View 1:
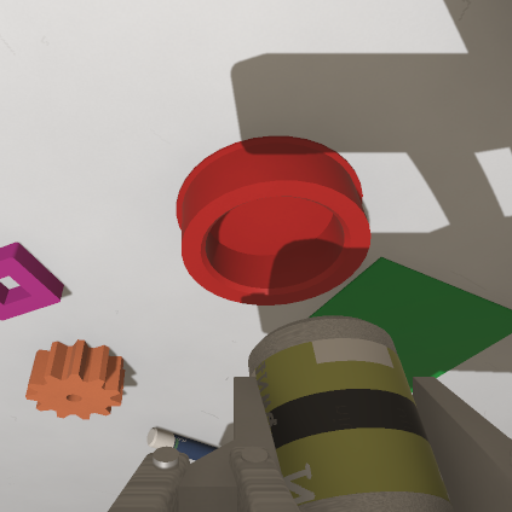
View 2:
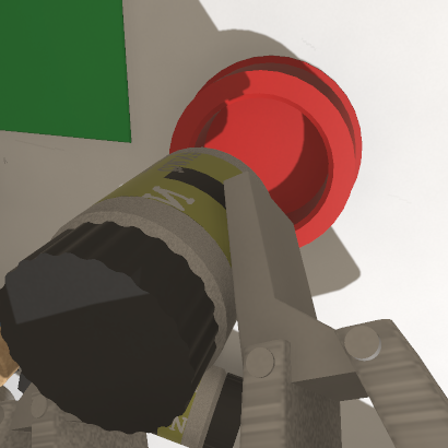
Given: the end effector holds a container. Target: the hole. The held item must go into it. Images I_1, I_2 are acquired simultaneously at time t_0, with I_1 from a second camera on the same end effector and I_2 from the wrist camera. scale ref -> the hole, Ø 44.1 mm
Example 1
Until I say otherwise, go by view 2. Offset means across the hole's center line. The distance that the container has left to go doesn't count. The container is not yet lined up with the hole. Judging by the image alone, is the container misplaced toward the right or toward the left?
Toward the left

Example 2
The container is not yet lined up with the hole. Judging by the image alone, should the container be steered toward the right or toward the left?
Toward the right

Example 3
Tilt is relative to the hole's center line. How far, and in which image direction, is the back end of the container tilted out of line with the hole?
3° to the left

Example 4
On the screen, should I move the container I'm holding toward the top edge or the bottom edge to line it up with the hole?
top
